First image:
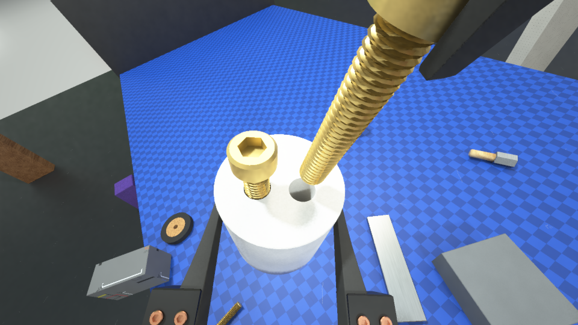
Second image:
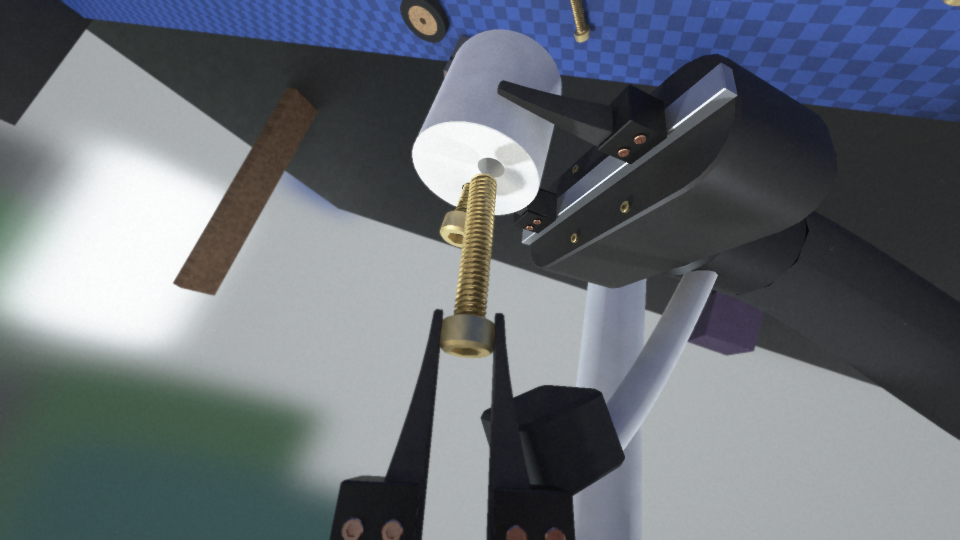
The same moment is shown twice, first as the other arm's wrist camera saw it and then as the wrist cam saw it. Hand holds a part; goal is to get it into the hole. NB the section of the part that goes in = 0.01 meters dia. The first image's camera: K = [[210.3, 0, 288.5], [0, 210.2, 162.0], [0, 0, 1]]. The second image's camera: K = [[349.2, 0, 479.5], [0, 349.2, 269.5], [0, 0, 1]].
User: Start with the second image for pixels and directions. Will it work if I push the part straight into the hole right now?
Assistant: No. Tilt the part's back end 9° left and 5° to the far side, pivoting on its leading end. Shift the part 0.1 cm right and 0.3 cm to the far side. Then push it straight in.
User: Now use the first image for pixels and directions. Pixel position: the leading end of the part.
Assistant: (311, 173)
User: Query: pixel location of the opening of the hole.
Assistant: (302, 189)
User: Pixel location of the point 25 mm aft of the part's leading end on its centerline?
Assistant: (337, 133)
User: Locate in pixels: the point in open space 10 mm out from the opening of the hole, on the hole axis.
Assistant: (305, 175)
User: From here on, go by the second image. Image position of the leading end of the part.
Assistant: (483, 182)
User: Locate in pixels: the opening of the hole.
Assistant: (490, 167)
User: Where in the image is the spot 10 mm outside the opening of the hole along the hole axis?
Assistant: (484, 188)
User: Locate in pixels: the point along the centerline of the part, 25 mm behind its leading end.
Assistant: (477, 239)
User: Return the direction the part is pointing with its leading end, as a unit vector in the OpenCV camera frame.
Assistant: [0.08, -0.88, 0.47]
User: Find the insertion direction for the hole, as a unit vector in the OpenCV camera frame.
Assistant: [0.26, -0.87, 0.41]
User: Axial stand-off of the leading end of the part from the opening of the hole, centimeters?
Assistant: 1.0 cm
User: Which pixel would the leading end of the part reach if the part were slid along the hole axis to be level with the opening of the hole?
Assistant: (490, 162)
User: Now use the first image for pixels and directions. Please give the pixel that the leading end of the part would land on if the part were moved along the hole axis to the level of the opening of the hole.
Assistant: (308, 186)
